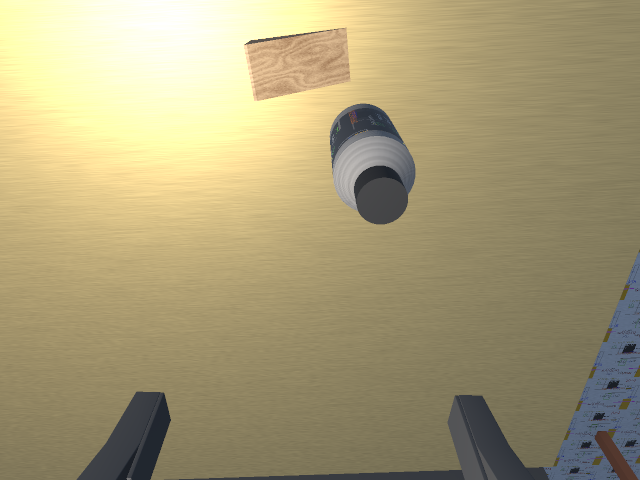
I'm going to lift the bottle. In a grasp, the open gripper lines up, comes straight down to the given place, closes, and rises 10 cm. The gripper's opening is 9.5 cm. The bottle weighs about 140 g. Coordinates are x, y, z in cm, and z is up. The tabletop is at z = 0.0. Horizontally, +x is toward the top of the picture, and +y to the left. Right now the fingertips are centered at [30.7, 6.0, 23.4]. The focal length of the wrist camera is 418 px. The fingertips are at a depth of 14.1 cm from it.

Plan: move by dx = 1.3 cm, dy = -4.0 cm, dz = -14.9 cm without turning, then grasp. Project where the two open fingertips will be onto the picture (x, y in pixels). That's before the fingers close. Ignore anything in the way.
[301, 189] and [452, 192]

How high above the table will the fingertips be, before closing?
8.5 cm

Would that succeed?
Yes.
